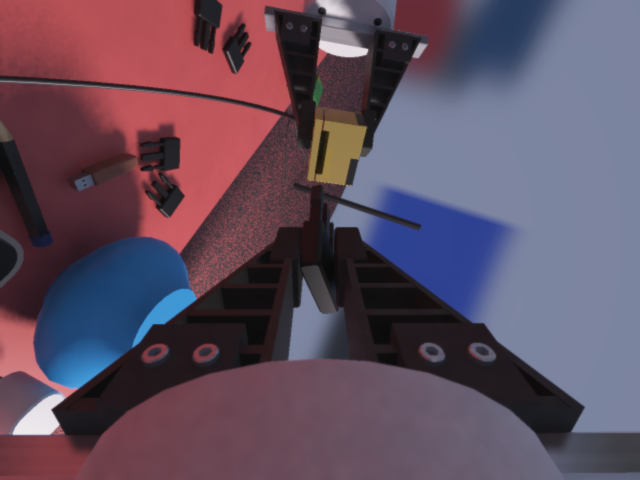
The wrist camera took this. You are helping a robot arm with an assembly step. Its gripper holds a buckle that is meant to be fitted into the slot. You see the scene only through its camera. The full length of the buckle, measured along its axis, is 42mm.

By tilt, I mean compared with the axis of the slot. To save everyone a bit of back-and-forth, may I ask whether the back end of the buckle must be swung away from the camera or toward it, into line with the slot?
Toward

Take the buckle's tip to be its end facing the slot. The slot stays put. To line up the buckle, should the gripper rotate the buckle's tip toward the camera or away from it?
Rotate the tip 9° away from the camera.

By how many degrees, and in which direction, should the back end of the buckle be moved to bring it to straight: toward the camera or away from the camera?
9°, toward the camera

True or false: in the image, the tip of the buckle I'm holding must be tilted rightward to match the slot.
False

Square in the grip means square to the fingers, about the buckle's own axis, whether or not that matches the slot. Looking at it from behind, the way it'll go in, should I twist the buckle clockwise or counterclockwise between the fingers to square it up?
clockwise

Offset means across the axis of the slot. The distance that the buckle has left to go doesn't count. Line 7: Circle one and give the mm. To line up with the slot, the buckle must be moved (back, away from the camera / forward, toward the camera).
Back, away from the camera, 1 mm

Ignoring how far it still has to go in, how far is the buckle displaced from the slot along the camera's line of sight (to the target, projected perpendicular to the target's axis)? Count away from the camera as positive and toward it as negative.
-1 mm

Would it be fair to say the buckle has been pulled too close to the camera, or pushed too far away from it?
pulled

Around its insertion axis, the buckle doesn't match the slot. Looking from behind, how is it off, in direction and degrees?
Counter-clockwise by 22°

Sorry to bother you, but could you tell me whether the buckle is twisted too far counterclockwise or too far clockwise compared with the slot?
Counterclockwise
